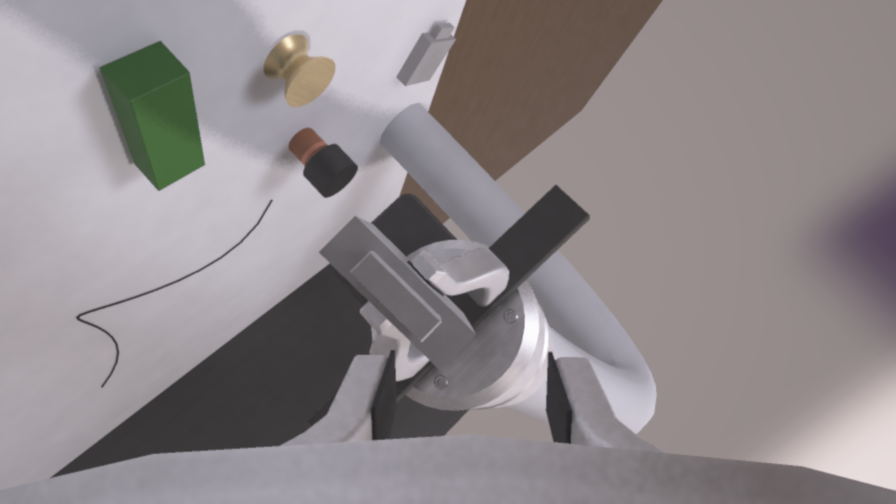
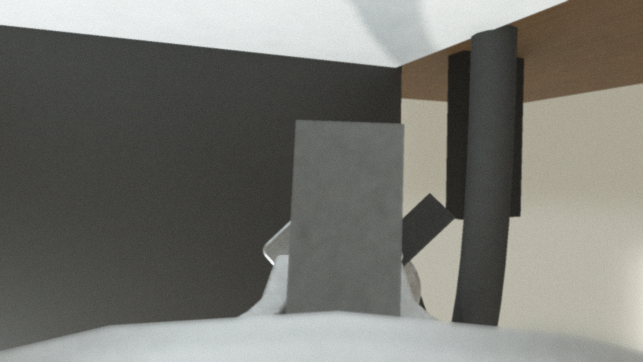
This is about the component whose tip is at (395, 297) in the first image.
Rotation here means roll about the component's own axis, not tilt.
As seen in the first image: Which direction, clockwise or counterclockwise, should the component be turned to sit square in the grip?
clockwise

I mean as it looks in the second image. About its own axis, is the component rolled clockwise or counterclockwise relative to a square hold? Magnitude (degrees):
clockwise, 2.0°

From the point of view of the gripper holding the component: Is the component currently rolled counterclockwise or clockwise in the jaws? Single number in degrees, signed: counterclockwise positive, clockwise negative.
-2.0
